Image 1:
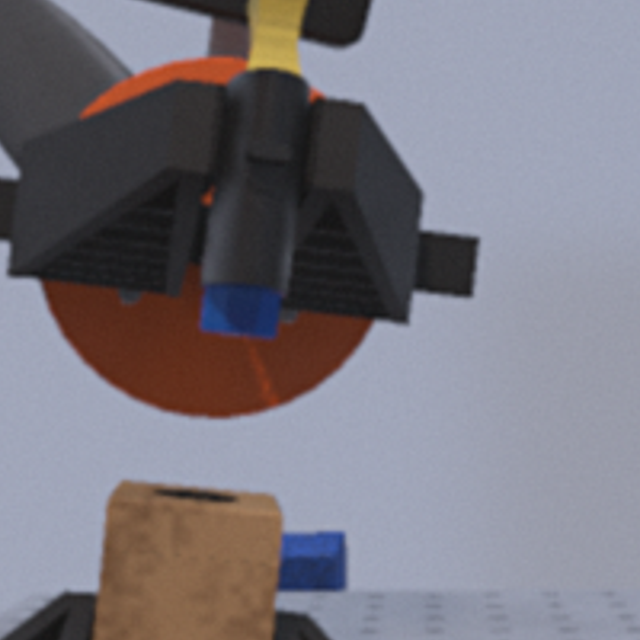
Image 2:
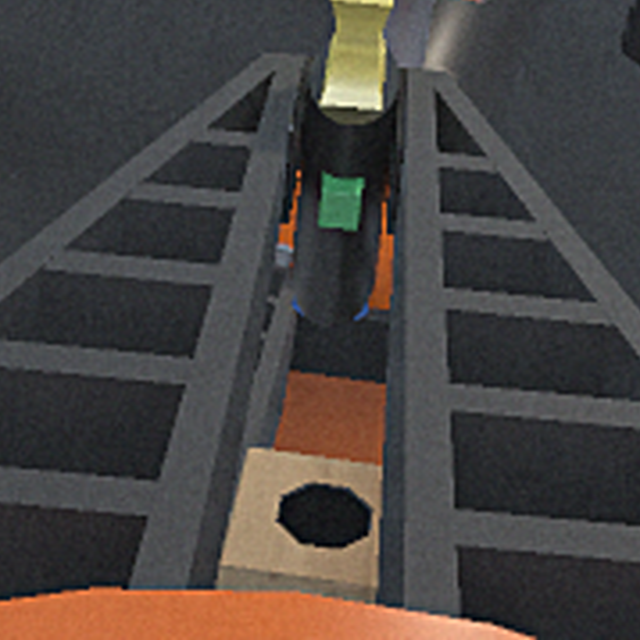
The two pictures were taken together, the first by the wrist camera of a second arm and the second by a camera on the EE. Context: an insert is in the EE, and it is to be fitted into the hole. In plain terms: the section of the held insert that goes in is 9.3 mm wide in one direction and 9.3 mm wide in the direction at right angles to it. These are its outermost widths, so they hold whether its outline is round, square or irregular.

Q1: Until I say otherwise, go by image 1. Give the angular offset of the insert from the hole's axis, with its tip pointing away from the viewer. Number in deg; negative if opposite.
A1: -1

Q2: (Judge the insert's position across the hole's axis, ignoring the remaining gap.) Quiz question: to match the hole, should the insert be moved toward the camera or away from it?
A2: Away from it

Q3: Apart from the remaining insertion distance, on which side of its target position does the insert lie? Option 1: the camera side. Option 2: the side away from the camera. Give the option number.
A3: 1

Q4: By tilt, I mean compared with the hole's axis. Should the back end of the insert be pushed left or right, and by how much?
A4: Left, 2°
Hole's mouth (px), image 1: [196, 495]
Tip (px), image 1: [237, 334]
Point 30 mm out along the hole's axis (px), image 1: [218, 268]
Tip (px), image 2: [330, 303]
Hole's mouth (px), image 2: [325, 514]
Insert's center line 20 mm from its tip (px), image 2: [346, 154]
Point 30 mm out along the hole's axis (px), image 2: [357, 286]
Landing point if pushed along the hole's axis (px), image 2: [309, 457]
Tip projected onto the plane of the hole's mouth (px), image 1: [220, 506]

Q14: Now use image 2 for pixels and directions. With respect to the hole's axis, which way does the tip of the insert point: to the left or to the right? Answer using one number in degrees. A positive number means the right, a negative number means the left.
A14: 2

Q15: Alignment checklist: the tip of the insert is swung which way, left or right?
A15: right

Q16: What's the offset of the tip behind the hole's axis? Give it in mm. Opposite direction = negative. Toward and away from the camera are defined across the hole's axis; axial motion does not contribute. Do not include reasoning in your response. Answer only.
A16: 10.2

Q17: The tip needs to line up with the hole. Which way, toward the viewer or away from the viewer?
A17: Toward
